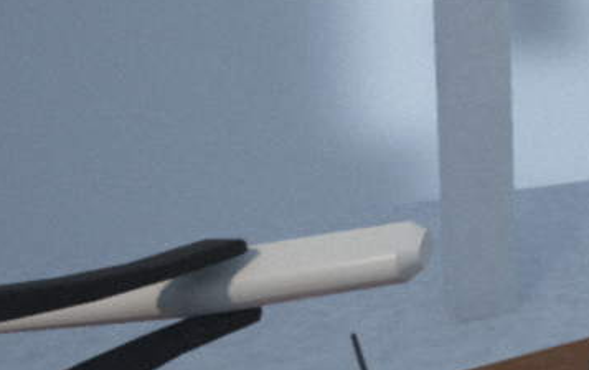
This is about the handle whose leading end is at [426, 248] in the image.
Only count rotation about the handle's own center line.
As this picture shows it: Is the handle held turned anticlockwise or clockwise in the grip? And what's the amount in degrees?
26 degrees anticlockwise

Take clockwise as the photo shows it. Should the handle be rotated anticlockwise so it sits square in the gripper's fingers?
no

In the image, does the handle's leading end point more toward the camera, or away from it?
toward

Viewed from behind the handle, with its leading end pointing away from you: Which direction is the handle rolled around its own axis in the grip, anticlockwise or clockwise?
clockwise
